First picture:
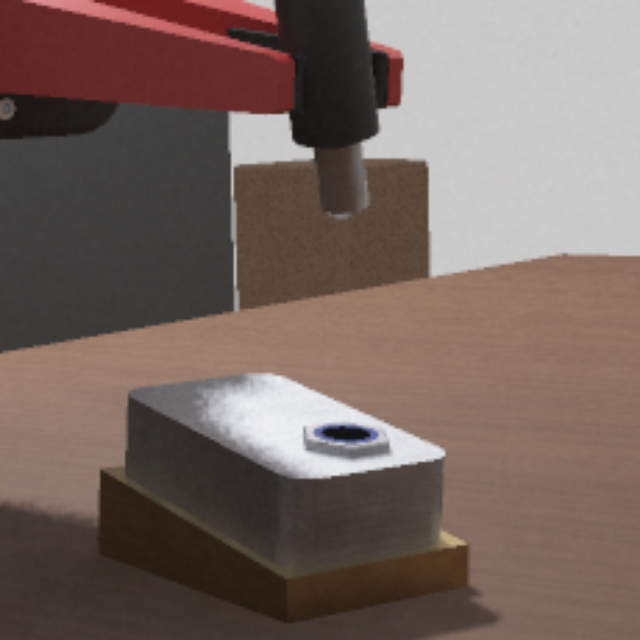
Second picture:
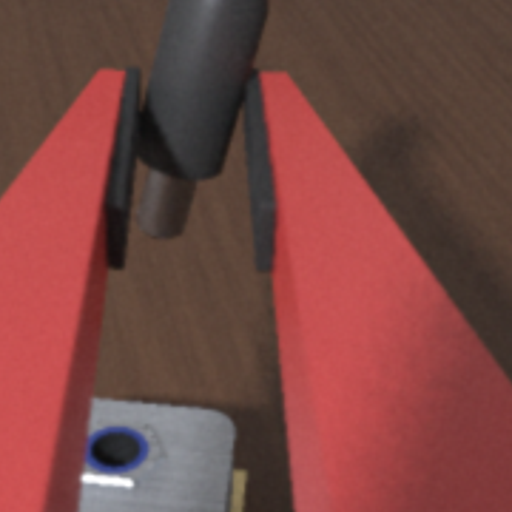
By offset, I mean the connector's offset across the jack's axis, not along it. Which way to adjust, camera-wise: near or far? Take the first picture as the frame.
Far.

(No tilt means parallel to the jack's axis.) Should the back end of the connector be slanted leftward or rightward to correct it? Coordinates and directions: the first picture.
It should be slanted rightward.

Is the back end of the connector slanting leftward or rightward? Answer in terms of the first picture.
It slants leftward.

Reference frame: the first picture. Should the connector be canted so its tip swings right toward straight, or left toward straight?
Left

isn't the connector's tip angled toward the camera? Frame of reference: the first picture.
no

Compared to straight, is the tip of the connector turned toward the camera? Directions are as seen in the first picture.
No

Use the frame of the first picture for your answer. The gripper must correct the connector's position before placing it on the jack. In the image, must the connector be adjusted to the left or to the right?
To the right

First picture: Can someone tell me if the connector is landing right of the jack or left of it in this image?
It's landing left of it.
